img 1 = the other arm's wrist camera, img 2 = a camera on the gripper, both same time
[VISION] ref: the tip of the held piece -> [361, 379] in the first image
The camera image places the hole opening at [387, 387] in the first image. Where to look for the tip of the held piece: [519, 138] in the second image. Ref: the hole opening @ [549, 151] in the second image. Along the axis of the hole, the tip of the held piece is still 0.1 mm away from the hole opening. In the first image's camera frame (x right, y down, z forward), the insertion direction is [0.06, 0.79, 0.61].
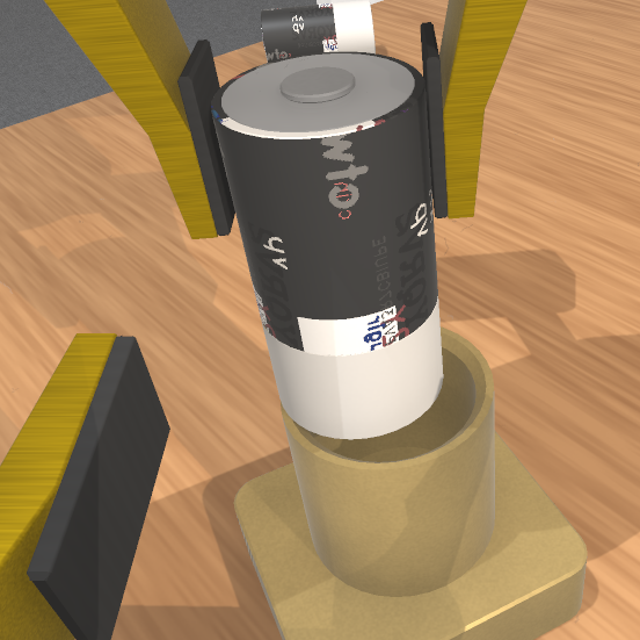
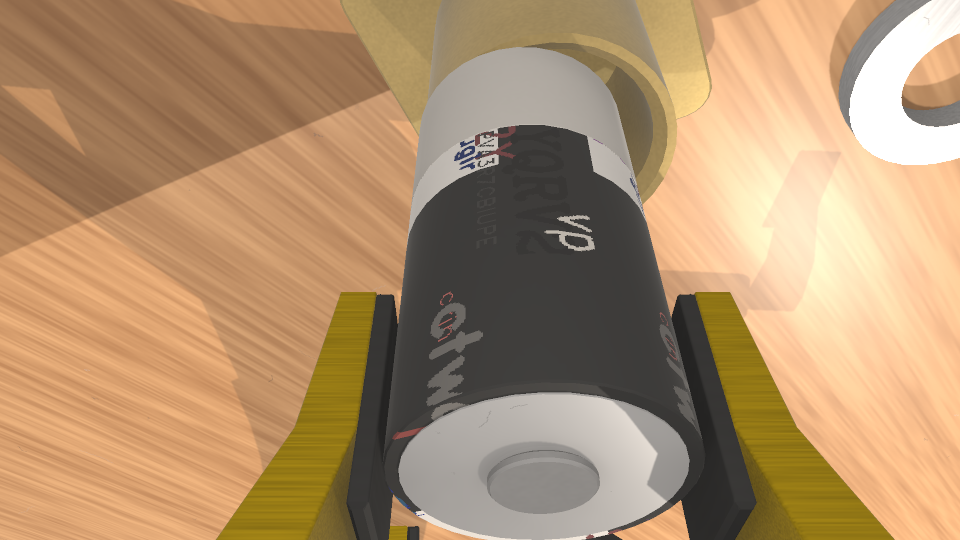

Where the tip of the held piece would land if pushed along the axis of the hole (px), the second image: [519, 138]
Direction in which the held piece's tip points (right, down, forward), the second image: [0.00, -0.70, 0.71]
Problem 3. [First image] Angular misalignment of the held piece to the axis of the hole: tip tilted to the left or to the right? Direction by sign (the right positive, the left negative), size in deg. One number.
0
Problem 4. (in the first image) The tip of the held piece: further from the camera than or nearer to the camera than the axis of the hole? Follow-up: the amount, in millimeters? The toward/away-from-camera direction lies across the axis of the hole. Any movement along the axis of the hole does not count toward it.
Further, 3 mm
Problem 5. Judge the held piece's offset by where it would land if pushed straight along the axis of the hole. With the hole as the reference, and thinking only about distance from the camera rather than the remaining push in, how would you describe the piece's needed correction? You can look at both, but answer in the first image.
Closer to the camera
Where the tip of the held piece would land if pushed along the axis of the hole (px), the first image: [361, 379]
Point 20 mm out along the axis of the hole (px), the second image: [558, 230]
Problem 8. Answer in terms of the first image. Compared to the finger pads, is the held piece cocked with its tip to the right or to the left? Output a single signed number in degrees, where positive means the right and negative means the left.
0
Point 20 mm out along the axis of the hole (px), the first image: [377, 307]
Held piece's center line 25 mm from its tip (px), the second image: [526, 241]
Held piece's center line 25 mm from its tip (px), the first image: [346, 278]
